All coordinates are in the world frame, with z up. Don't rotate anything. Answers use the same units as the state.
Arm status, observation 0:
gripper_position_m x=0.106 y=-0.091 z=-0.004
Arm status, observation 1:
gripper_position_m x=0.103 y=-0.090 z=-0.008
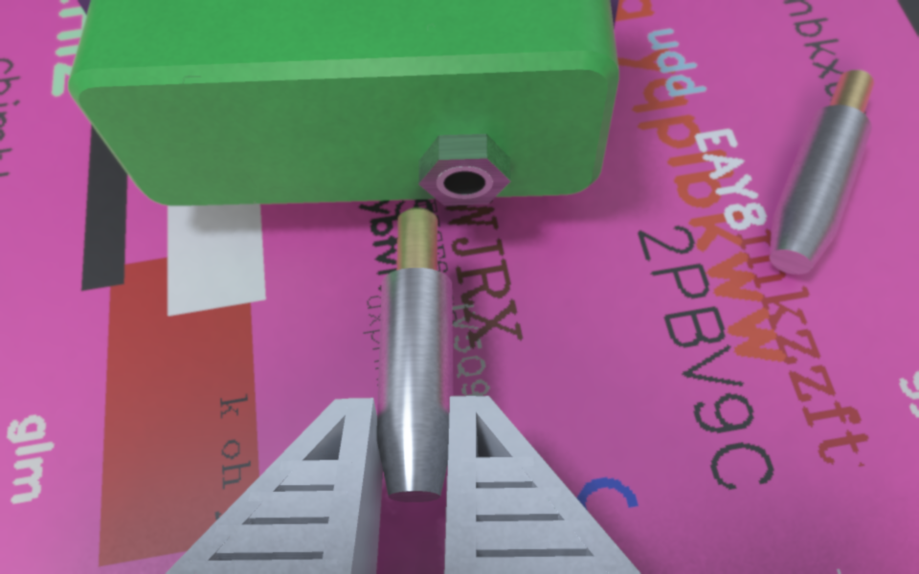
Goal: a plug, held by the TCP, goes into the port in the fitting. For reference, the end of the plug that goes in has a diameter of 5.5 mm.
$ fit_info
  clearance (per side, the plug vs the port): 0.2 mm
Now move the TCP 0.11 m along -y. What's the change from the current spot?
x=0.000 y=-0.110 z=0.000
